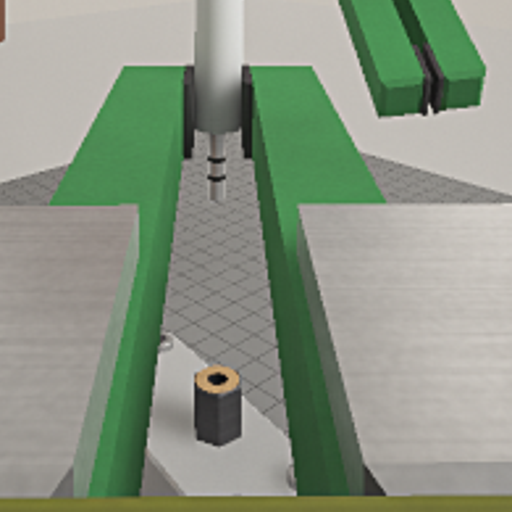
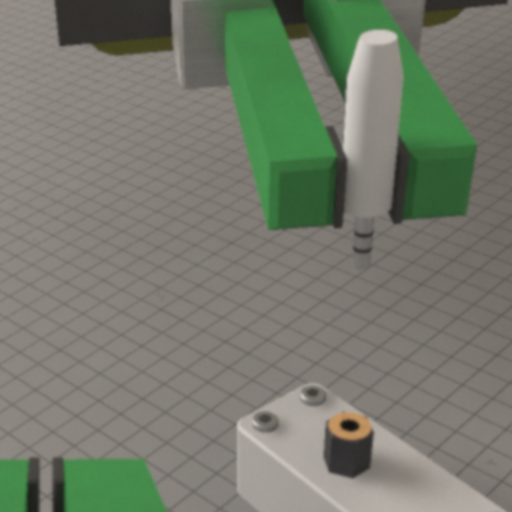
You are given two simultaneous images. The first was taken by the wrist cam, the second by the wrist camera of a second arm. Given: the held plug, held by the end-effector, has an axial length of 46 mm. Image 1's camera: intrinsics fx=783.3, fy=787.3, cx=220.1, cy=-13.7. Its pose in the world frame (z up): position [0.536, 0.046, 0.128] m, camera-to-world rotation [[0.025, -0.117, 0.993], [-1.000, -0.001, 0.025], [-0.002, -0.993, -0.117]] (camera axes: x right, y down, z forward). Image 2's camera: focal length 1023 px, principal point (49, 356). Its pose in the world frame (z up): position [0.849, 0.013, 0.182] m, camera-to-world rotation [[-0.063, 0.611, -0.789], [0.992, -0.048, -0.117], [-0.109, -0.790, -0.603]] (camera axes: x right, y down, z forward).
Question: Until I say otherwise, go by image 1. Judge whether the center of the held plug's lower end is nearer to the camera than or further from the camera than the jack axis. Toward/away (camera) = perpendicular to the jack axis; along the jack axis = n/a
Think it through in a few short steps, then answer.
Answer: Image 1: tip at (215, 200), jack at (217, 379)
Image 2: tip at (361, 266), jack at (349, 425)
Let g be the gap along the axis, d the offset away from image 1's camera, and s the offset to the right in image 1
s ≈ -0.2 mm
In image 1 it looks 30.3 mm out along the axis: 0.84 g + 0.55 d = 30.3
In image 2 it looks 30.7 mm out along the axis: 0.75 g - 0.64 d - 0.16 s = 30.7
Solving: g = 38.2 mm, d = -3.2 mm
Answer: nearer
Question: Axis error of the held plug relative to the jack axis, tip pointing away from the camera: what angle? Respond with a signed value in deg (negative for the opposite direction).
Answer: -2
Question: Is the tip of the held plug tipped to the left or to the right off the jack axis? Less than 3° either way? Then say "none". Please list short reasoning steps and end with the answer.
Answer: Tip at (215, 200)
30 mm back along its center line: (218, 43)
If it were straight, that would be at (215, 44)
The difference has a component of 3.2 px to the right
At about 5.36 px/mm, that's 3.2 / 5.36 = 0.6 mm
Its rear end leans asin(0.6 / 30) = 1° that way, so its tip points to the left
Answer: none
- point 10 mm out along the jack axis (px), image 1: (217, 331)
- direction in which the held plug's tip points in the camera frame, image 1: [-0.02, 1.00, 0.08]
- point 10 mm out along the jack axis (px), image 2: (353, 389)
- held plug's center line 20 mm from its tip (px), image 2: (367, 175)
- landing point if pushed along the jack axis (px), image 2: (347, 416)
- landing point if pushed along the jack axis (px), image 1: (216, 388)
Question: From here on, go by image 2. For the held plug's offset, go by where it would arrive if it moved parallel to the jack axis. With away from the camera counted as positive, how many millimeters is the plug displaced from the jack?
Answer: 3.0 mm
